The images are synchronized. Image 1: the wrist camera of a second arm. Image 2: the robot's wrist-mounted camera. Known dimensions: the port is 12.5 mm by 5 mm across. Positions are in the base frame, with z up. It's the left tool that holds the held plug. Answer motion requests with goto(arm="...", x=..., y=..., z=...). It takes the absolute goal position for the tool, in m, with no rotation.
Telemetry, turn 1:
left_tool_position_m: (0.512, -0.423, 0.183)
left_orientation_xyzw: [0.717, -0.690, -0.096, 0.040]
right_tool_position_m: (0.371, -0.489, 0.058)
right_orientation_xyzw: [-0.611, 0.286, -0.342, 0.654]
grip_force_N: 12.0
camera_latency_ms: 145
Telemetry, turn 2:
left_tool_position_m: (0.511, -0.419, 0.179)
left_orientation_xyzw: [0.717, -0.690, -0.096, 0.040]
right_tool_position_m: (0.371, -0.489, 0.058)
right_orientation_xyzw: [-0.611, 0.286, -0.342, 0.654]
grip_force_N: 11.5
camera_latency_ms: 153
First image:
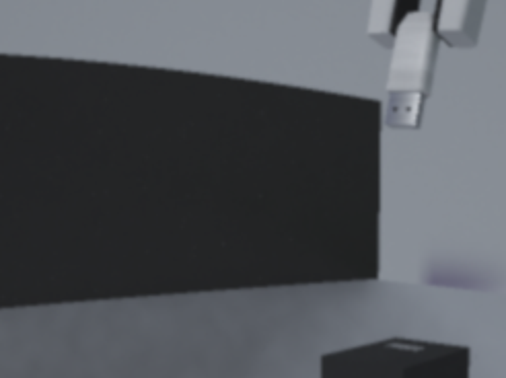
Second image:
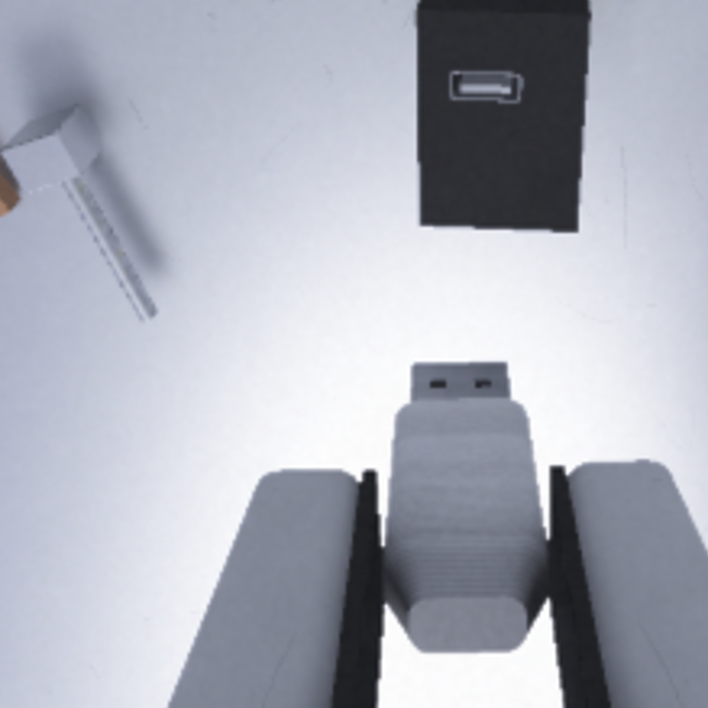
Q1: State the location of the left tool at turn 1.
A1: (0.512, -0.423, 0.183)
